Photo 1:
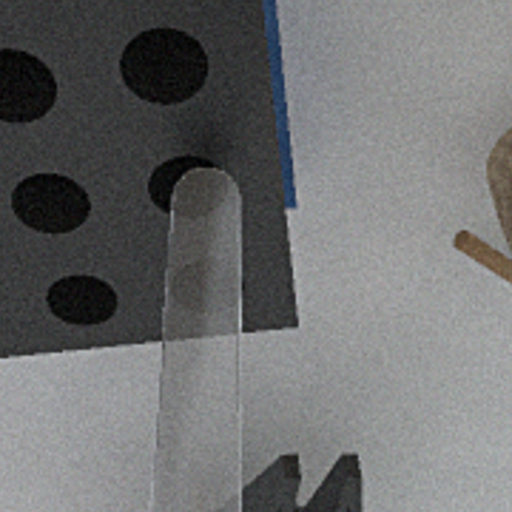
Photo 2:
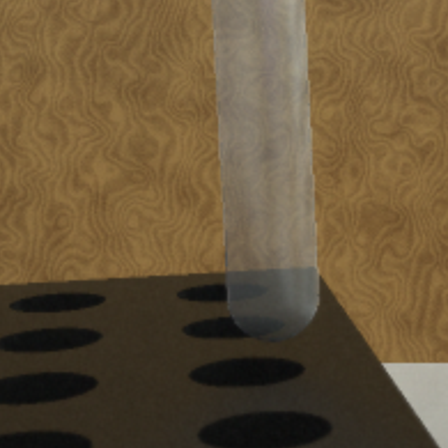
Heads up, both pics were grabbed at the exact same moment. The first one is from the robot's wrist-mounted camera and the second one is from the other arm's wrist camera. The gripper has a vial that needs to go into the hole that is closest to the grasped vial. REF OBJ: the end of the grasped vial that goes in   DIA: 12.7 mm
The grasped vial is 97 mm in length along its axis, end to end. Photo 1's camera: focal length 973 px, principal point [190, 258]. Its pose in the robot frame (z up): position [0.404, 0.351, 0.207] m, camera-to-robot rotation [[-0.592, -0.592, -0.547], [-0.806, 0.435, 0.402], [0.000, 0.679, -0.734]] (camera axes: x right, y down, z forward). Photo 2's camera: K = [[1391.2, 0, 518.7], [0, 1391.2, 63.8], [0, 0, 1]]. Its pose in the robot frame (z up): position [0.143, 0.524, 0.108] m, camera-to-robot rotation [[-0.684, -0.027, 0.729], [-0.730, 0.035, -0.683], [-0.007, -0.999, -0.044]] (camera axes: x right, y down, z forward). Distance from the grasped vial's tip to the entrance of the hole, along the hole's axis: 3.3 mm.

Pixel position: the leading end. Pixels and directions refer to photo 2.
[275, 339]
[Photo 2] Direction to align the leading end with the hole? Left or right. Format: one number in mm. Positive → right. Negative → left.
-3.9
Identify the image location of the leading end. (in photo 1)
[207, 180]
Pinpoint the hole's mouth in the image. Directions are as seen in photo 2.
[247, 371]
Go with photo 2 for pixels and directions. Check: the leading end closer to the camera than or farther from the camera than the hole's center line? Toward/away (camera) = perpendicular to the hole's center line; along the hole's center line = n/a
farther
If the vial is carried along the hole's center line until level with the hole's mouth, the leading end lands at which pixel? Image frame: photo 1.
[206, 169]
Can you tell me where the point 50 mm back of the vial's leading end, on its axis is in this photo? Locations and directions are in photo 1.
[200, 386]
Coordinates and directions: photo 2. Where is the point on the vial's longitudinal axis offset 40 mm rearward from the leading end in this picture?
[261, 57]
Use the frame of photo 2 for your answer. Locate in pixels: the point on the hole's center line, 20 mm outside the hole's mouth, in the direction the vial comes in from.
[245, 227]
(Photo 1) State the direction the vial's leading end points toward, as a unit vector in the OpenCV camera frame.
[0.03, -0.69, 0.72]
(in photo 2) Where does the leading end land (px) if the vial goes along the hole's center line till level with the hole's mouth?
[275, 362]
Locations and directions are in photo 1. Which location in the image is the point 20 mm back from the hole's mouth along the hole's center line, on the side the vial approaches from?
[187, 257]
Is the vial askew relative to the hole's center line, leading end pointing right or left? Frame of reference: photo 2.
right
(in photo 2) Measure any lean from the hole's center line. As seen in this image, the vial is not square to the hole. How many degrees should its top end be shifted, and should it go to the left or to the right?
2 degrees, to the right
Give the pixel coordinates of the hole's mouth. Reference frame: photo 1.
[188, 187]
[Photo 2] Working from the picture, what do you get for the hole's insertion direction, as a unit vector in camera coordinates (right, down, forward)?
[0.01, 1.00, 0.04]
